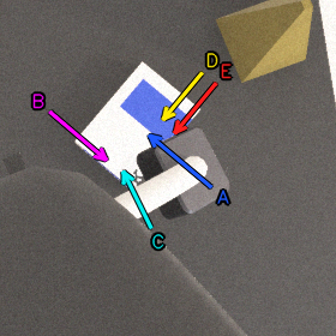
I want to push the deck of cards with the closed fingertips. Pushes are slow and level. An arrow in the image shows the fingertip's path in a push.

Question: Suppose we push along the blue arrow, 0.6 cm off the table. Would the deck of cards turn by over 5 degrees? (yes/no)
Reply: no
